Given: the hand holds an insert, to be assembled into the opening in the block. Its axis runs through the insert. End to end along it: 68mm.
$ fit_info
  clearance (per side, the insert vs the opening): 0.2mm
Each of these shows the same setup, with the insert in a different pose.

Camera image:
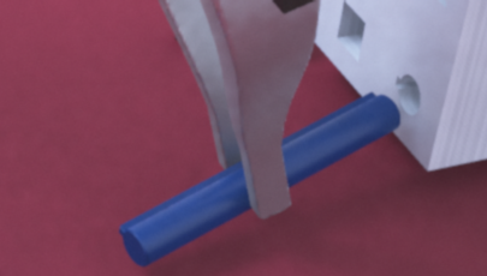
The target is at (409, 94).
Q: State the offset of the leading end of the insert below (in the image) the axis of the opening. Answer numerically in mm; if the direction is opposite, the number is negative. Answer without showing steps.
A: +3
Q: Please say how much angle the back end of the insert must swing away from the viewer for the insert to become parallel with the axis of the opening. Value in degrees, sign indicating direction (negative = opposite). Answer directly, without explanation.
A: +7

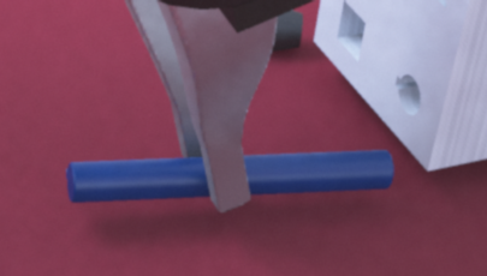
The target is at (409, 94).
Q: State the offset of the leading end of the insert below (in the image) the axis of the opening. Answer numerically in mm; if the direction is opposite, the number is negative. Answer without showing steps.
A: +15
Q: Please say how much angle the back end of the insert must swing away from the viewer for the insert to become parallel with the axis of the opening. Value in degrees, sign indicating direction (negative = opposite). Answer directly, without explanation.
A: -7
